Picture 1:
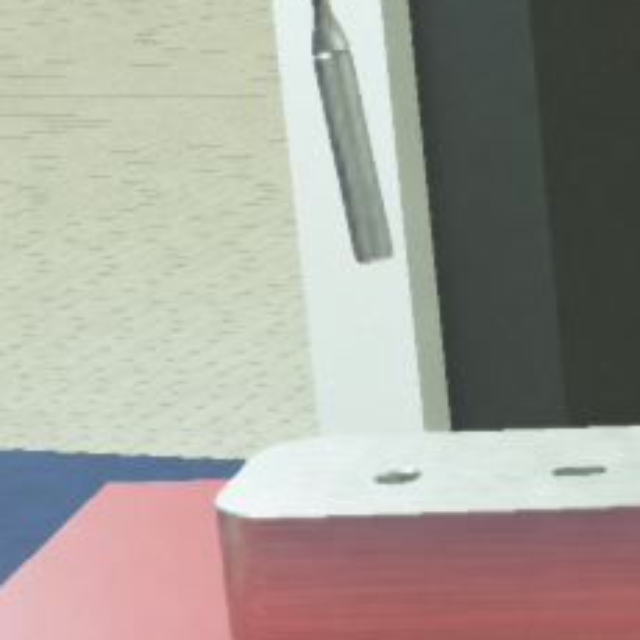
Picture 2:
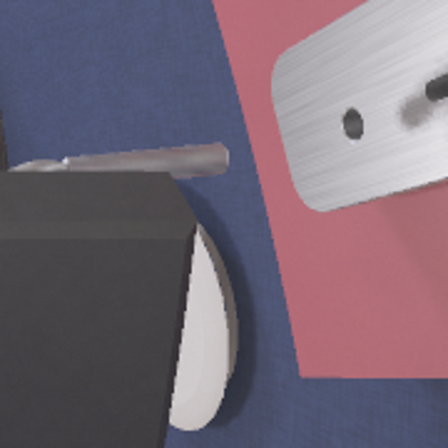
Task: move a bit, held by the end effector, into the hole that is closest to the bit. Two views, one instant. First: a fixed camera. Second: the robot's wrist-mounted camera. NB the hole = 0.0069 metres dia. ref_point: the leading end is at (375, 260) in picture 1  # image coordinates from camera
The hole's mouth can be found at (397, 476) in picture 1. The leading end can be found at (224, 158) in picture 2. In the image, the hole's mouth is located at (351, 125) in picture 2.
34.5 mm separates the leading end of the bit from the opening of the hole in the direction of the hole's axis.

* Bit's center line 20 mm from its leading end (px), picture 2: (125, 168)
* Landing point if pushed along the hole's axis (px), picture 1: (398, 481)
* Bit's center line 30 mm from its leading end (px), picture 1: (333, 62)
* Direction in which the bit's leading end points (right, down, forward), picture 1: [0.19, 0.97, 0.13]
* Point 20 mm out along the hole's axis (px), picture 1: (384, 350)

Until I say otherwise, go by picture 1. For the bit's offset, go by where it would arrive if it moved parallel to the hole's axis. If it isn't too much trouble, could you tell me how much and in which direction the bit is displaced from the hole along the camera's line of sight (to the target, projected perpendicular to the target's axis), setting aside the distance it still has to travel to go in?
2.6 mm toward the camera

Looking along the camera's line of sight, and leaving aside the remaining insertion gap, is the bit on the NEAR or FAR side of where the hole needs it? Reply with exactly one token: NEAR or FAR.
NEAR
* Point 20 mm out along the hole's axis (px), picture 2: (278, 136)
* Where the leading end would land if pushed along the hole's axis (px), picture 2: (357, 135)

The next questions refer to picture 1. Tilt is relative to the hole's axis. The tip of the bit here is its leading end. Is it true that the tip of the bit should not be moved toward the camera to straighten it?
Yes

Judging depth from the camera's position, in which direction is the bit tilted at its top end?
Away from the camera's position

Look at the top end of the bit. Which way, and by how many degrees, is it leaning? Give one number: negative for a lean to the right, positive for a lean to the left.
+5.9°

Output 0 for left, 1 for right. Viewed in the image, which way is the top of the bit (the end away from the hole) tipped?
0
